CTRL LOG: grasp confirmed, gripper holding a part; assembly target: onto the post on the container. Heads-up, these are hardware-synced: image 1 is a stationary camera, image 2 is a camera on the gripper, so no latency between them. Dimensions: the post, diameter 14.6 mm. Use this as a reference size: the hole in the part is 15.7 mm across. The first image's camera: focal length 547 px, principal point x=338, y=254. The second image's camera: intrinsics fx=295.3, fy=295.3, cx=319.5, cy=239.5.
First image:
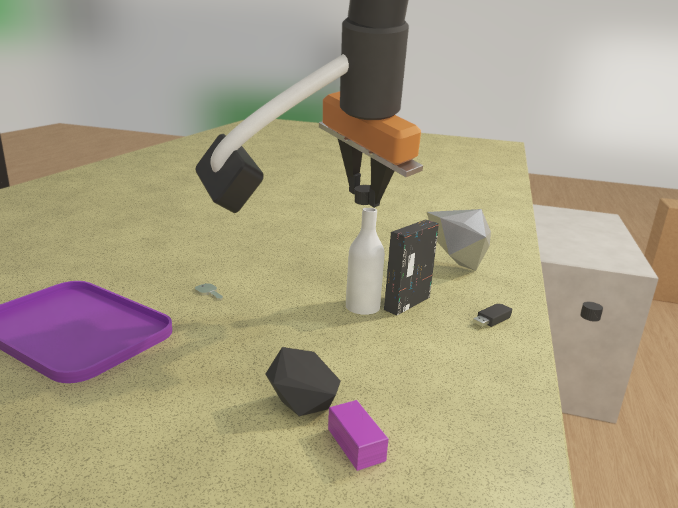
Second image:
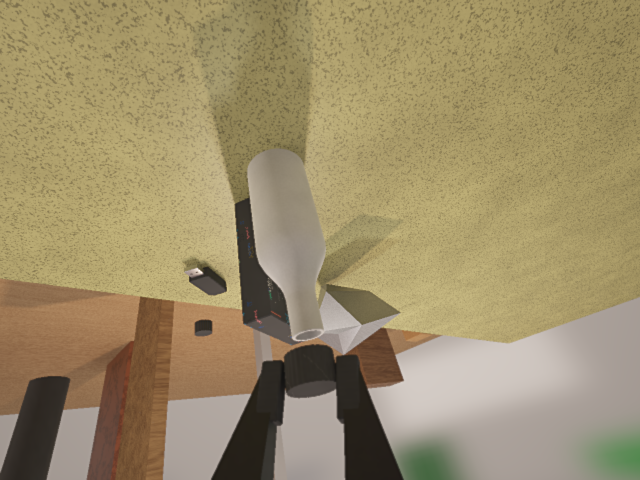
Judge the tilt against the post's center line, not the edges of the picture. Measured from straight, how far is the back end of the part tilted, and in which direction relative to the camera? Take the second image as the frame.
7°, toward the camera
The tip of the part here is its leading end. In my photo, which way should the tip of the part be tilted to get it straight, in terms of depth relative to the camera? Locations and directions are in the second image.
Toward the camera
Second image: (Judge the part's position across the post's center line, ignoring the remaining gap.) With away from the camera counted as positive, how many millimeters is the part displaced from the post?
-7.5 mm
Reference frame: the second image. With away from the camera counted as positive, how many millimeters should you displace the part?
7.5 mm
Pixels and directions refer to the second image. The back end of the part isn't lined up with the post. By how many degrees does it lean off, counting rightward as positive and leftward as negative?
-3°
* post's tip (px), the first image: x=369, y=209
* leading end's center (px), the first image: x=364, y=201
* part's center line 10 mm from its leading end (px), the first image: x=364, y=191
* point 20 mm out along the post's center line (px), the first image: x=371, y=190
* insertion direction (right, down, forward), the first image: [-0.05, 0.93, 0.37]
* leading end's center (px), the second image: x=308, y=354
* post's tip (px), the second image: x=308, y=335
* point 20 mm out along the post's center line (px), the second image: x=318, y=383
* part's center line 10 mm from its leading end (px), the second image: x=311, y=380
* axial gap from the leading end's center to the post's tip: 9.9 mm
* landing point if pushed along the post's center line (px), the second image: x=304, y=330
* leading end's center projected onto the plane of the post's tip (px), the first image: x=364, y=210
